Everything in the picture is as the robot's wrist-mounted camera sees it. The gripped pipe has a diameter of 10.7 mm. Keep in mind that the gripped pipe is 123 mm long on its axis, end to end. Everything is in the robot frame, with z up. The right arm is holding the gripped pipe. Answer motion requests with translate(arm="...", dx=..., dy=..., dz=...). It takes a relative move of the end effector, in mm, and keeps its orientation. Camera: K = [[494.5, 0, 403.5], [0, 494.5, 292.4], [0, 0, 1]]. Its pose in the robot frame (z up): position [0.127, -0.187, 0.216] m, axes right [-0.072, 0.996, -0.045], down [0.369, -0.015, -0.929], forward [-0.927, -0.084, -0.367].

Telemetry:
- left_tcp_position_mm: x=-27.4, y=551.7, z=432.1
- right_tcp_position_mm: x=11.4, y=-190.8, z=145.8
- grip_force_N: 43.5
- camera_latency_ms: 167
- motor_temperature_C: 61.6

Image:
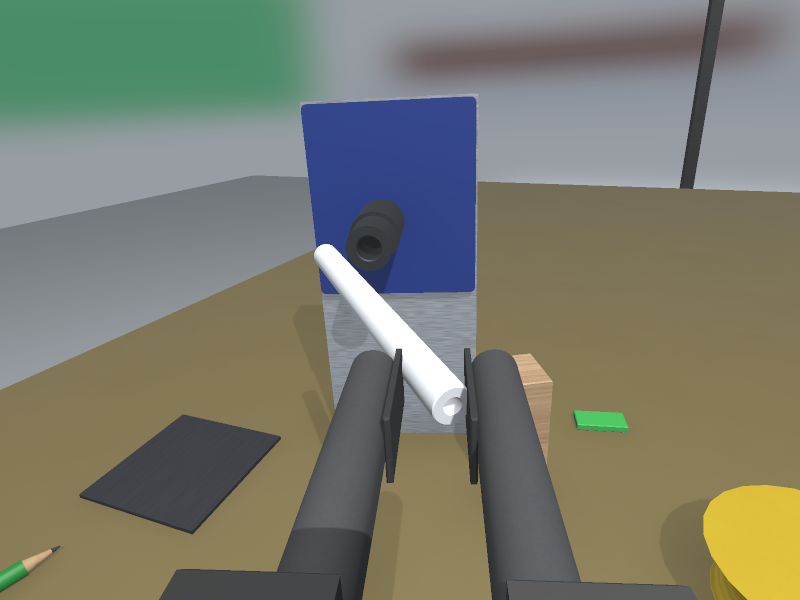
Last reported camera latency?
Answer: 167 ms
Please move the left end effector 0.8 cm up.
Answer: translate(arm="left", dx=0.0, dy=0.0, dz=8.0)
